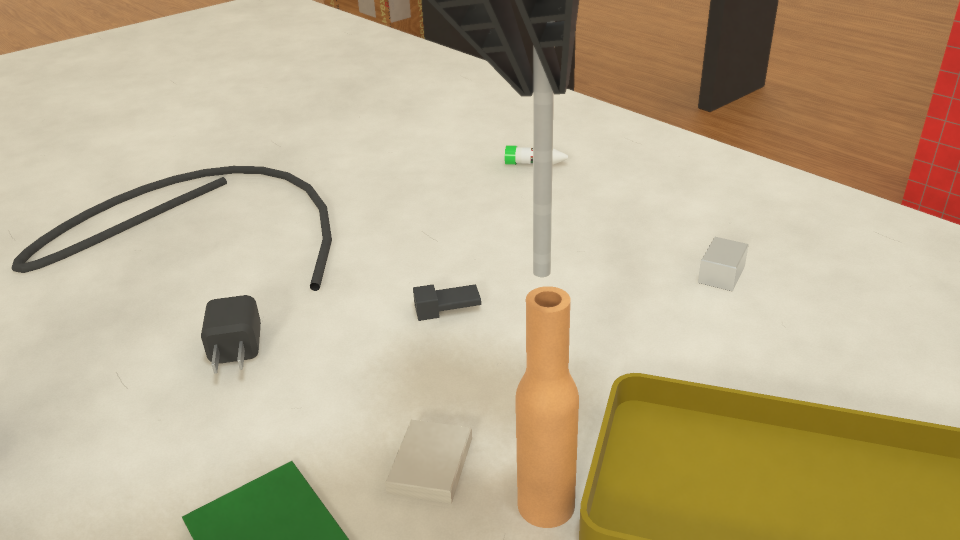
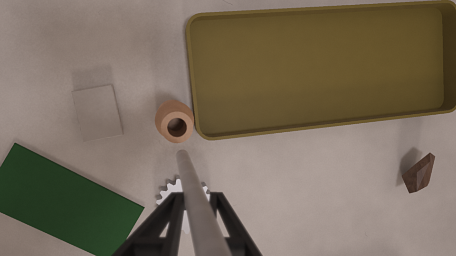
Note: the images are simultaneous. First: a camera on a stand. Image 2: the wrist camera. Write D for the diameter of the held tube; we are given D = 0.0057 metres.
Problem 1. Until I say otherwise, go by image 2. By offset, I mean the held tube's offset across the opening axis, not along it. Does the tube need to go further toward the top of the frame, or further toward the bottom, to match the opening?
Further toward the top
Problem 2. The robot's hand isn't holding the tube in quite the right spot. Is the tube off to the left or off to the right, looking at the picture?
It's off to the right.
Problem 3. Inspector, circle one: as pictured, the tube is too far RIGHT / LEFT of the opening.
Right
